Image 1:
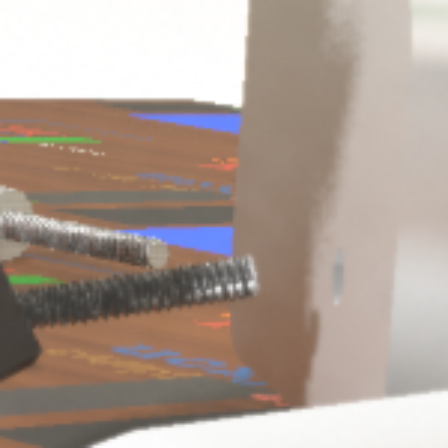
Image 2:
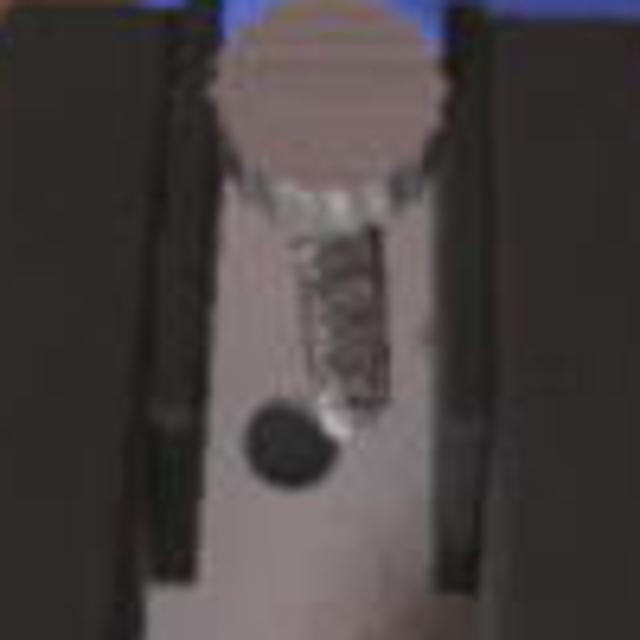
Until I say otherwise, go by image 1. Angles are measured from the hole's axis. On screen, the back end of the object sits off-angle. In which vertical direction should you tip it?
Up
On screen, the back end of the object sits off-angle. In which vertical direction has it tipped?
Down
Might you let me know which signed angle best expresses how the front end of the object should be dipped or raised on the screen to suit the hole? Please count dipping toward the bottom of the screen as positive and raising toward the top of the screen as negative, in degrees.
+11°
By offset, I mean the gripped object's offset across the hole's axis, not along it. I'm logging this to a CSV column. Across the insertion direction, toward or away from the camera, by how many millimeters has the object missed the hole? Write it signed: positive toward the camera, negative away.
-3.0
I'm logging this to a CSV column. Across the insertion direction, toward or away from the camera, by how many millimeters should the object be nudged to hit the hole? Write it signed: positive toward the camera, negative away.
3.0
